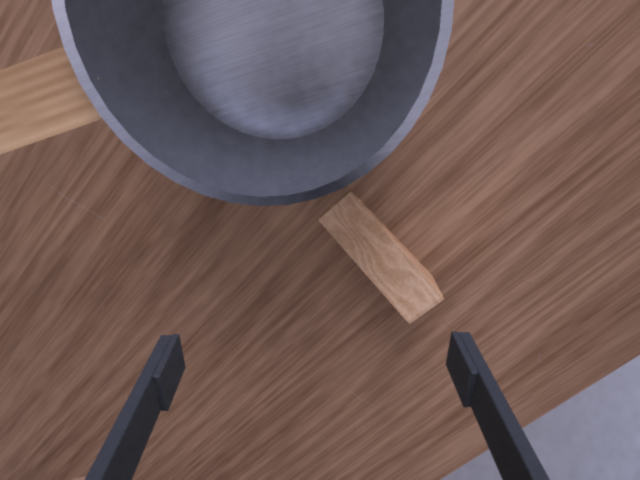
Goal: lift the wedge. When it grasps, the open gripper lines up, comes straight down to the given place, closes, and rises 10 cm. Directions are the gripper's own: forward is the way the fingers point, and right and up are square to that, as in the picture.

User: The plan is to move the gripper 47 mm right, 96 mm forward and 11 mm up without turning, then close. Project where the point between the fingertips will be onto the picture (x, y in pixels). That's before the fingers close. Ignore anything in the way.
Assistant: [410, 196]

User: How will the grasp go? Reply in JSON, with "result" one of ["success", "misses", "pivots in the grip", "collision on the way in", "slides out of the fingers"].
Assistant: {"result": "misses"}

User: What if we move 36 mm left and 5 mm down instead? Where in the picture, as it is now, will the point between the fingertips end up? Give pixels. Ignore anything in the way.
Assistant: [189, 364]

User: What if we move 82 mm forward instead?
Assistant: [315, 229]

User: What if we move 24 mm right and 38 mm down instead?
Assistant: [390, 439]

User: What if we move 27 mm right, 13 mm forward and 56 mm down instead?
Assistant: [389, 441]
